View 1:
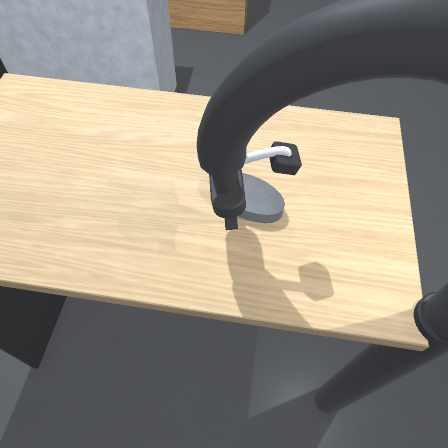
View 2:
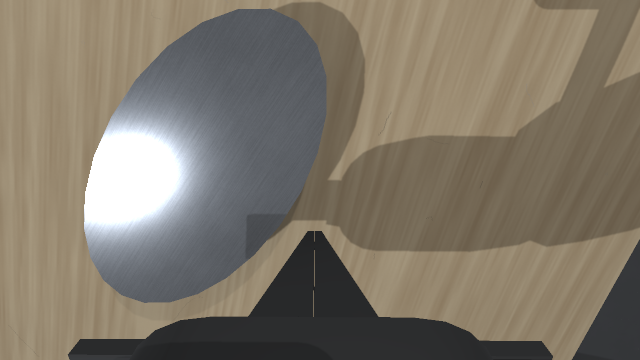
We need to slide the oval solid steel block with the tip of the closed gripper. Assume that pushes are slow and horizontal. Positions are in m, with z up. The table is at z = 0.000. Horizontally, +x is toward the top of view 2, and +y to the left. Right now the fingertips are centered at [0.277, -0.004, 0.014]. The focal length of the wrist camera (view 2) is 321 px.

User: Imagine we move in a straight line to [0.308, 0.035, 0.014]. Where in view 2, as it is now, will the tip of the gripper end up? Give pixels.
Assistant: [233, 177]

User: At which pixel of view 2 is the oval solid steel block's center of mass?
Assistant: [210, 166]

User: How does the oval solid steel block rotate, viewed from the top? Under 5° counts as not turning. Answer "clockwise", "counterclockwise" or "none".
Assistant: none
